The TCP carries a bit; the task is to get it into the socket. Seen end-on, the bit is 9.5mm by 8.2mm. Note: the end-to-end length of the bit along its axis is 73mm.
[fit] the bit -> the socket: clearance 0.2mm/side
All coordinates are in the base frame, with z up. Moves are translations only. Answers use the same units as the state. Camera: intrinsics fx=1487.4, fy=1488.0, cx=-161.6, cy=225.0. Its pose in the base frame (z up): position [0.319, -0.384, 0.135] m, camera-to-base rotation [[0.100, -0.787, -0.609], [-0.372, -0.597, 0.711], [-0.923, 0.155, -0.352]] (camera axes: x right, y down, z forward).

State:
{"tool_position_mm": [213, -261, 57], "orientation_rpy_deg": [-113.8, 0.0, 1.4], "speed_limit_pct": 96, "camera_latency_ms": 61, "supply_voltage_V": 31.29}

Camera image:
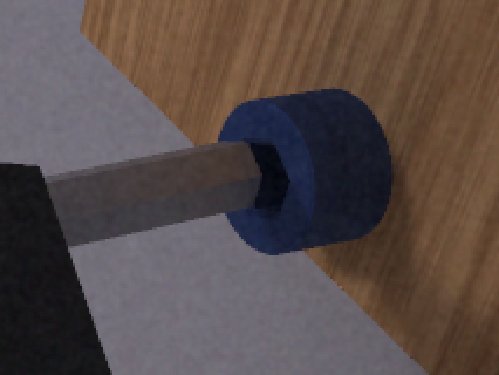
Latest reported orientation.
[-113.8, 0.0, 1.4]
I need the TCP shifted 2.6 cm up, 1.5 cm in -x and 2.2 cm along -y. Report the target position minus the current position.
[-15, -22, 26]
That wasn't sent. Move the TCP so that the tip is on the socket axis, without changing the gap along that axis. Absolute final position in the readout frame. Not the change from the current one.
[212, -261, 57]
